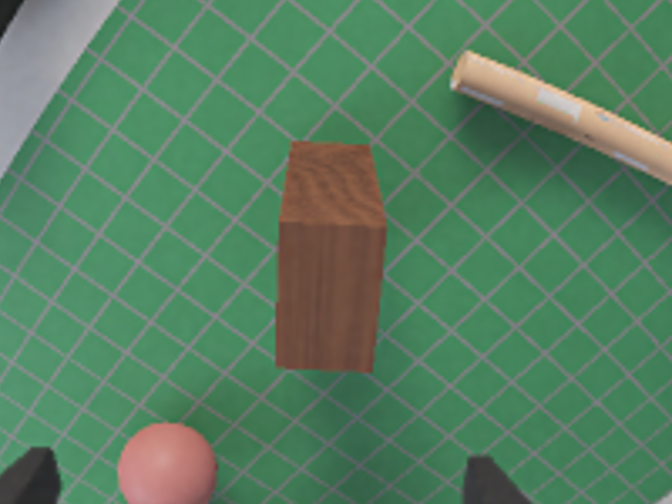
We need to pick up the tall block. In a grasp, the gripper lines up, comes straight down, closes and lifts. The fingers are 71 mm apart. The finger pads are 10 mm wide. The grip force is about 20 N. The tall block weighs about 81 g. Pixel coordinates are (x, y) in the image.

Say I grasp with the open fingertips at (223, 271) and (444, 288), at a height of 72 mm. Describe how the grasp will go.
It's held firmly, and lifts cleanly.
